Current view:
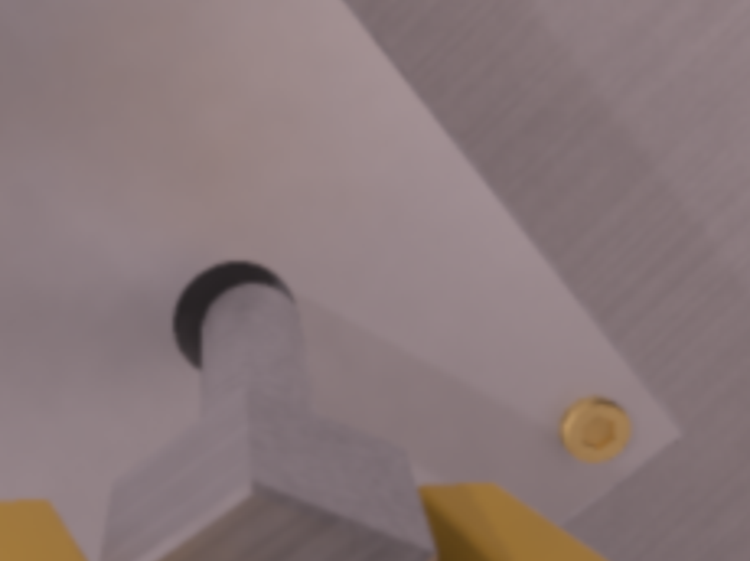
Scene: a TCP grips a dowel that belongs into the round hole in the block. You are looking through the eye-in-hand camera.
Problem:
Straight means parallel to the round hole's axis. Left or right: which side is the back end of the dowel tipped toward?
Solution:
Left
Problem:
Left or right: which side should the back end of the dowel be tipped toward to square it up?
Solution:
Right
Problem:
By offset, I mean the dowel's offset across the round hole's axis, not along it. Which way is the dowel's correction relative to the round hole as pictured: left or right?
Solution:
Left
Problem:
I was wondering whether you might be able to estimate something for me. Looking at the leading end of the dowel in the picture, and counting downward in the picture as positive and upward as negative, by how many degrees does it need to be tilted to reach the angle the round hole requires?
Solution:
-2°
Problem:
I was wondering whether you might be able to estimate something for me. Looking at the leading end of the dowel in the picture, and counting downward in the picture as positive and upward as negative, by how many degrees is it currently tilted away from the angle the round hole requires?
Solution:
+2°
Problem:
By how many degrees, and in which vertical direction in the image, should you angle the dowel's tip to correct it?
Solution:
2° up
